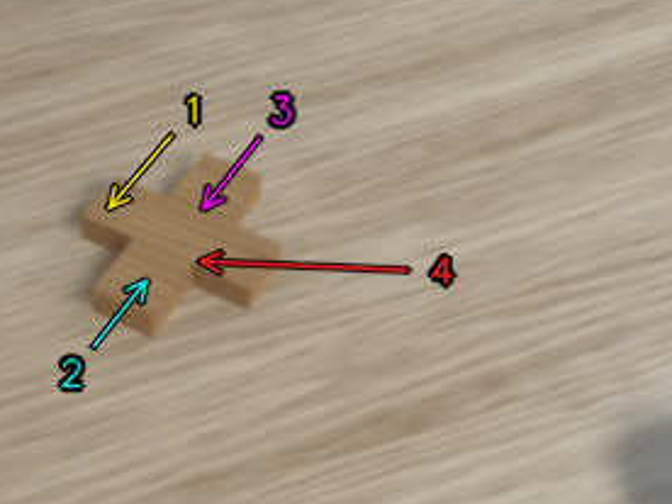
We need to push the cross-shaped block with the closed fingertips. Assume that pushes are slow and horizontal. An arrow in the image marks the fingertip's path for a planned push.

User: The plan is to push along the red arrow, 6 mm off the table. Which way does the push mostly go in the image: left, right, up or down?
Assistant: left

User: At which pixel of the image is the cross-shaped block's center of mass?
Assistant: (179, 241)

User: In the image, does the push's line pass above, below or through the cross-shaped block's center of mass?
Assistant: Below it

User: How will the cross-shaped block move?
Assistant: It slides, and turns clockwise by about 10° (seen from above).
